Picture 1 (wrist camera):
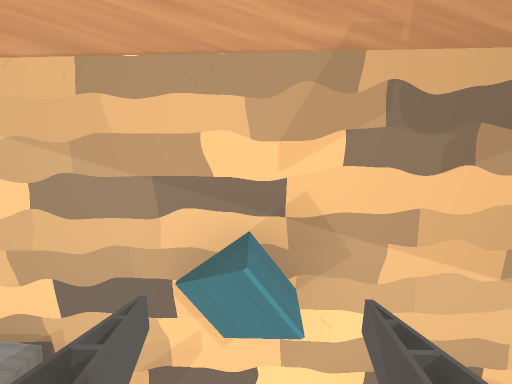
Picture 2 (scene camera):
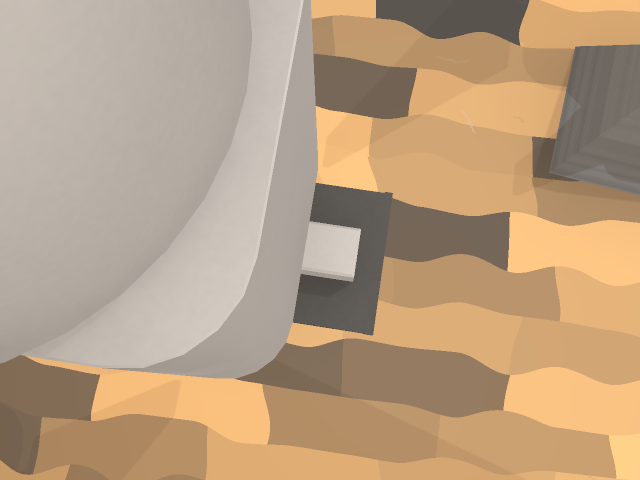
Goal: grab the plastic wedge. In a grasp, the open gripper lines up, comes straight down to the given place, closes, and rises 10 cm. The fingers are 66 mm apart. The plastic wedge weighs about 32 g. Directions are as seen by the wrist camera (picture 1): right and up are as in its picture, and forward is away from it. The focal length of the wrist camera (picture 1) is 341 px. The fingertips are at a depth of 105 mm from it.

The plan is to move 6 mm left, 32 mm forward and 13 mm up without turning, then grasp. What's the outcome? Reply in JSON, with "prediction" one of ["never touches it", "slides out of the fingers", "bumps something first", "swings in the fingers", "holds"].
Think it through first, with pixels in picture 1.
Open fingertips: (157, 252) and (322, 255)
Their height above the table: 28 mm
Way in: clear.
The fingers overlap it by 7 mm from their tips.
They meet a corner or a slope.
That's too steep for friction to hold.
Answer: {"prediction": "slides out of the fingers"}

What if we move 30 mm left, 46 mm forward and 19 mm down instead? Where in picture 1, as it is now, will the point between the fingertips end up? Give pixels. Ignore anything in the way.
(188, 320)

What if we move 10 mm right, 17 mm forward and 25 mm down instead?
(282, 368)
